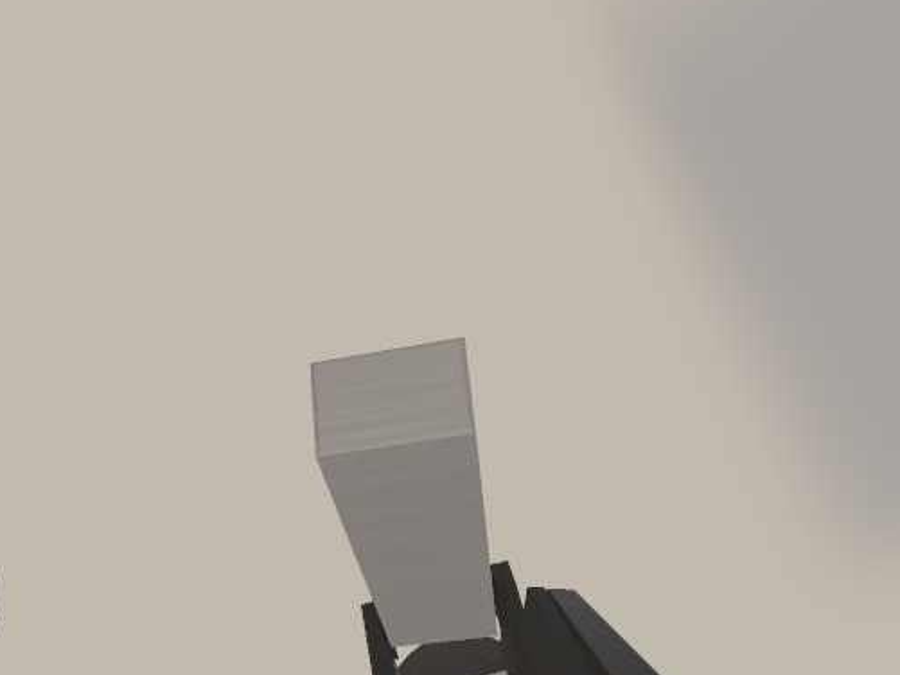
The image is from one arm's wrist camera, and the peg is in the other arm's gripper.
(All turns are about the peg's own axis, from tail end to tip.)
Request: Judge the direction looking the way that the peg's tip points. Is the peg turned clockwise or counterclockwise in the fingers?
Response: counterclockwise
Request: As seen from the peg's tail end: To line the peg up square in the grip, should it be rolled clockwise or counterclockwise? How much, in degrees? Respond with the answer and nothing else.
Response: clockwise, 11 deg
